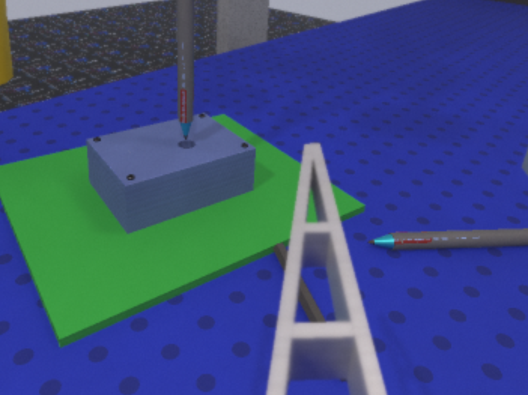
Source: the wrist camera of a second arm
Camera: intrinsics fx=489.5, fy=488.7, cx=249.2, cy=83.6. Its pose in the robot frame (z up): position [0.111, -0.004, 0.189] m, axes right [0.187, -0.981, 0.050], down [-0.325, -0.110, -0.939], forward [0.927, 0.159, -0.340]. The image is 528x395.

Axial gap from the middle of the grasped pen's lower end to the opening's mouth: 3.8 mm
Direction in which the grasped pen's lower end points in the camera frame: [-0.04, 0.94, 0.34]
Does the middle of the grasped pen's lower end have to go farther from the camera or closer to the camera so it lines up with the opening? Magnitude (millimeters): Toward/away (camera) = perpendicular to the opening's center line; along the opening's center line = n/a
Farther, 0.3 mm
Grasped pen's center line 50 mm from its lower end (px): [185, 68]
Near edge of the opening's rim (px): [186, 148]
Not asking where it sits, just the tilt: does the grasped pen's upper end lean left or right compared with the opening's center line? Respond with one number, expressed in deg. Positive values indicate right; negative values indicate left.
-1
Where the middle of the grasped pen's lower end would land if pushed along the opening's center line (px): [185, 144]
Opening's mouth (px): [186, 144]
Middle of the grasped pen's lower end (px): [185, 139]
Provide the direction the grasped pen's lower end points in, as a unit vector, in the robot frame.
[0.01, -0.01, -1.00]
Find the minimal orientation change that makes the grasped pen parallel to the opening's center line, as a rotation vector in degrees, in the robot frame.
[0, 0, 0]
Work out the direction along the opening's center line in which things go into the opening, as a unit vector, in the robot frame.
[0.00, 0.00, -1.00]
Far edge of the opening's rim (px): [186, 140]
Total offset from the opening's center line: 0.8 mm
